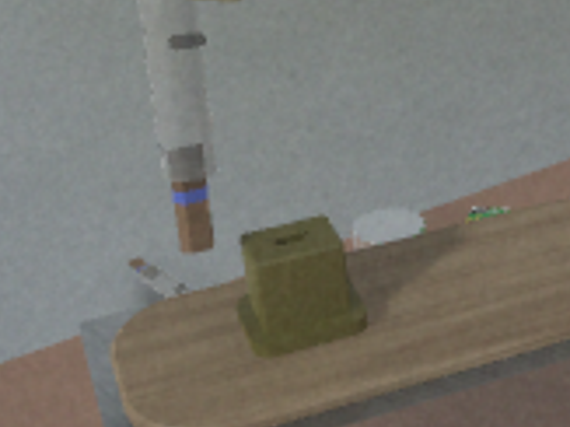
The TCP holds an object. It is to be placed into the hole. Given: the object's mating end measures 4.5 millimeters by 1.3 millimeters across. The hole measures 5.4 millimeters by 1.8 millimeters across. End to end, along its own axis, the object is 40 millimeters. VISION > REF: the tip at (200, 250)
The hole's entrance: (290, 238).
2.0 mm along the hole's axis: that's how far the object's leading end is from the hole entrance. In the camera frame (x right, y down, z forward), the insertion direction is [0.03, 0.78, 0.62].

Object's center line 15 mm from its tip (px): (184, 131)
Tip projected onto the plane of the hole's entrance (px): (203, 263)
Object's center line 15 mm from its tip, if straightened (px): (177, 140)
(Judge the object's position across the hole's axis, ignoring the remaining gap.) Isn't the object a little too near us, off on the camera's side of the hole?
Yes
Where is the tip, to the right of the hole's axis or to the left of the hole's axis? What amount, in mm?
11.2 mm left
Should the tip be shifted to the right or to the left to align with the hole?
Right
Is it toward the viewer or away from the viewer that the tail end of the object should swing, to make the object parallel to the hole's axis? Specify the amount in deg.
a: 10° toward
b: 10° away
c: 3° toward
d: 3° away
a
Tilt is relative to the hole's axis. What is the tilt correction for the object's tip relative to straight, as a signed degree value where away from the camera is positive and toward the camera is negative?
+10°
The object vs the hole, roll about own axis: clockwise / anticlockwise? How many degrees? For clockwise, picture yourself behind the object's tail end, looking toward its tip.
Can't tell exactly from this view: somewhere between 15° clockwise and 28° anticlockwise. A closer look or another angle would help.
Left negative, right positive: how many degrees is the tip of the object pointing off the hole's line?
-3°
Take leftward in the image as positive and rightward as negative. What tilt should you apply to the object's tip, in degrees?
-3°
